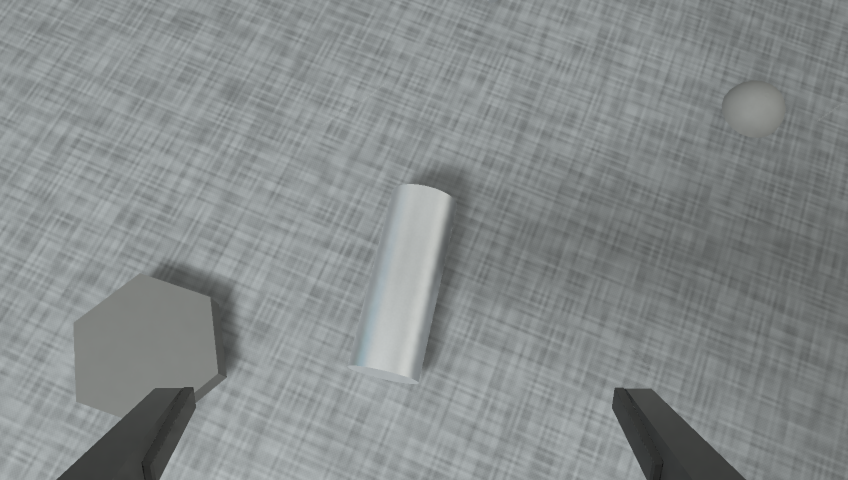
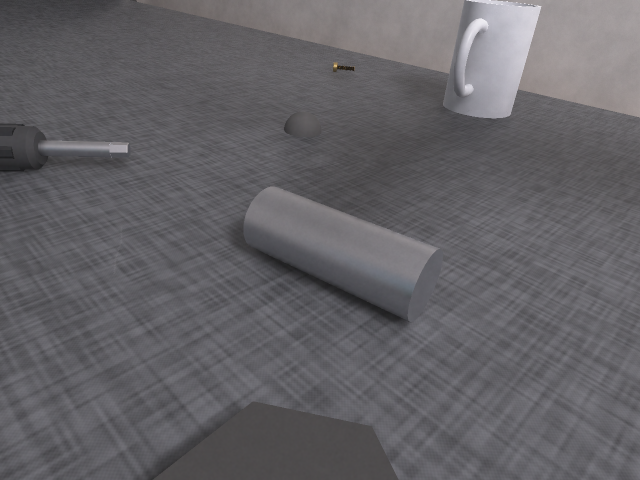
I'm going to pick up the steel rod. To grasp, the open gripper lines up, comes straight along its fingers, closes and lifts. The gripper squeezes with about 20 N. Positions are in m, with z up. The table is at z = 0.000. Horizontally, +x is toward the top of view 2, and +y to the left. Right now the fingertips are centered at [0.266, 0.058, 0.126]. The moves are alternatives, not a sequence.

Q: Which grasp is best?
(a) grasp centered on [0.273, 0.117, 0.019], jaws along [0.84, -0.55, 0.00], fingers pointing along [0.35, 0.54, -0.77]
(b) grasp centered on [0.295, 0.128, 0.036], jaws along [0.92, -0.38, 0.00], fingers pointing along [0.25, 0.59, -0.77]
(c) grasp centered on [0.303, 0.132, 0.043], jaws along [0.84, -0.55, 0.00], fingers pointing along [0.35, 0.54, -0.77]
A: (a)

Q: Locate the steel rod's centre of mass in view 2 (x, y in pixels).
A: [338, 248]

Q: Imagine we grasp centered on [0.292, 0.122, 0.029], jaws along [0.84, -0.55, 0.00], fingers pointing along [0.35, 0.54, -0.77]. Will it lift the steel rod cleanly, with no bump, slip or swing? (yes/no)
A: no

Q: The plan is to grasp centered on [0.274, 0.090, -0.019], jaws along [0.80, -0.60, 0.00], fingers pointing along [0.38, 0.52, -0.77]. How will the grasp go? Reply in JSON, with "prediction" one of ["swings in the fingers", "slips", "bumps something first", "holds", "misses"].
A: {"prediction": "bumps something first"}

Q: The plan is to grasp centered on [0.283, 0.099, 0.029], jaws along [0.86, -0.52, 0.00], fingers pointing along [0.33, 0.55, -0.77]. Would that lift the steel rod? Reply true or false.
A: false

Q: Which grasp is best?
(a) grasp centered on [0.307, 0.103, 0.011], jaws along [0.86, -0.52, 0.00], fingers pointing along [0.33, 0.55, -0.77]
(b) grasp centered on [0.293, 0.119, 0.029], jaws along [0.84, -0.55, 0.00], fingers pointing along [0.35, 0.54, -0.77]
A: (a)
